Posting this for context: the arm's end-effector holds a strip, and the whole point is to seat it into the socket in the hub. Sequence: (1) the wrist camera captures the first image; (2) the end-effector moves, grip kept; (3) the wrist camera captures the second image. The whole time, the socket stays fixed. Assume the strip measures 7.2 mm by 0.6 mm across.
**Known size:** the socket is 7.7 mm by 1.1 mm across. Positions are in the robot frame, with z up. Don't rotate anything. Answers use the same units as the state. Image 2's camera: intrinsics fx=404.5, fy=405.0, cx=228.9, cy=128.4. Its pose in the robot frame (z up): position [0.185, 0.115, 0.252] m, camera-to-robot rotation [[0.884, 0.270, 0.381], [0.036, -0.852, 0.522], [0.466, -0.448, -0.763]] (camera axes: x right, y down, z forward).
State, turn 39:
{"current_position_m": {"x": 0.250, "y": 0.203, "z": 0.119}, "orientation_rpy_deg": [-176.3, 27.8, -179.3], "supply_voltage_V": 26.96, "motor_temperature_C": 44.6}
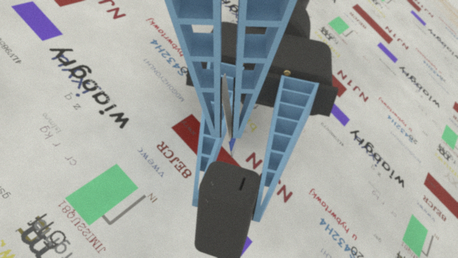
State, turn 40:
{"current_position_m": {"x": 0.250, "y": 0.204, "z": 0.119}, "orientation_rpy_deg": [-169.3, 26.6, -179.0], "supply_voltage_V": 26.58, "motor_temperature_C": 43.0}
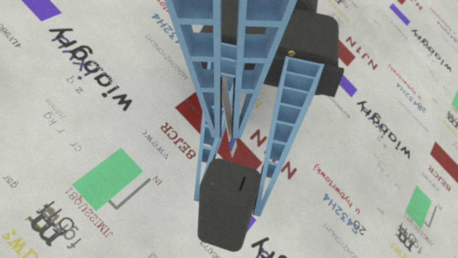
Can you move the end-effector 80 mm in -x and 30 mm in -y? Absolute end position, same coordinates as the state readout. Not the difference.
{"x": 0.170, "y": 0.174, "z": 0.119}
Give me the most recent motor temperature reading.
43.0 C
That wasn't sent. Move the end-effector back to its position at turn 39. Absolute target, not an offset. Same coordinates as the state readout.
{"x": 0.250, "y": 0.203, "z": 0.119}
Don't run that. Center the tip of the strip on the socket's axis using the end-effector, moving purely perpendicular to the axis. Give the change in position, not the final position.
{"x": 0.004, "y": -0.010, "z": 0.003}
